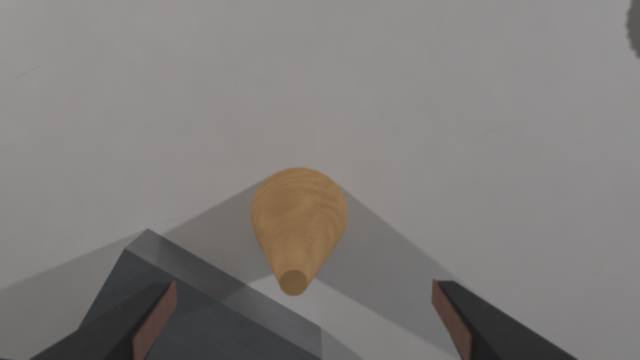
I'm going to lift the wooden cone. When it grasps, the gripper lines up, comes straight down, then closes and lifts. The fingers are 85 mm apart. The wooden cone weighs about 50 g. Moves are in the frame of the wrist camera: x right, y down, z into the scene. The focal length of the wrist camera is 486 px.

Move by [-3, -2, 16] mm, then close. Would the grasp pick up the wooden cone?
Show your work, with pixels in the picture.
Open fingertips: [181, 277] and [414, 275]
Their height above the table: 87 mm
Way in: clear.
The fingers overlap it by 6 mm from their tips.
Width at the pads: 12 mm
Once gripped, the pads press on it about 15° from head-on.
Weight: about 50 g
Center of mass: [297, 230], 1 mm horizontally from the middle of where it's gripped
The pads can hold that.
Answer: Yes
